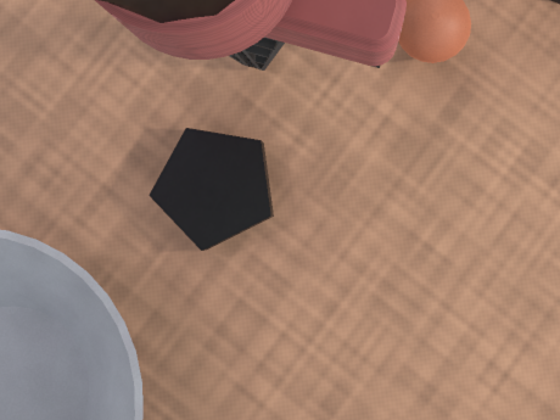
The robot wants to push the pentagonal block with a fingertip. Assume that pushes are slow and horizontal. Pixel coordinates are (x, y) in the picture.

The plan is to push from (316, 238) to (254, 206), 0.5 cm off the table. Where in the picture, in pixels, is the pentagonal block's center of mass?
(215, 186)

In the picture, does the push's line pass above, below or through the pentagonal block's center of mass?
Through it

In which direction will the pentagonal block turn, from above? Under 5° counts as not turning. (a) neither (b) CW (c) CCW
a
